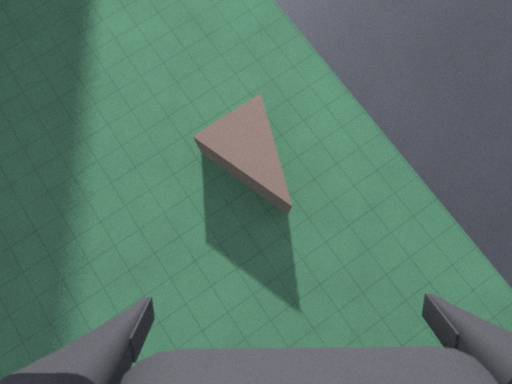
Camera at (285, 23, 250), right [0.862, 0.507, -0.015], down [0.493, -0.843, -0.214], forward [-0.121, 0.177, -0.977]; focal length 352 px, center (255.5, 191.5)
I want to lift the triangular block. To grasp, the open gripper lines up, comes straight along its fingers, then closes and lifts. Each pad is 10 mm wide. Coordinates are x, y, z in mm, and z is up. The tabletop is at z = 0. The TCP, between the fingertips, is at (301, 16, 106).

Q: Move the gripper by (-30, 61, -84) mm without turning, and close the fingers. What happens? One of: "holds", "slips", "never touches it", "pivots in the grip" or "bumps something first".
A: holds

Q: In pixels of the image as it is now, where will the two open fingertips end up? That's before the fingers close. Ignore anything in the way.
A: (204, 187) and (363, 184)

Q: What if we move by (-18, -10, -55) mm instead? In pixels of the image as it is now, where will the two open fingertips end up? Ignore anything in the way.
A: (145, 294) and (338, 292)

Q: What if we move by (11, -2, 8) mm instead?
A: (168, 330) and (459, 327)

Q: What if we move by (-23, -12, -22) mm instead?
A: (110, 299) and (341, 296)
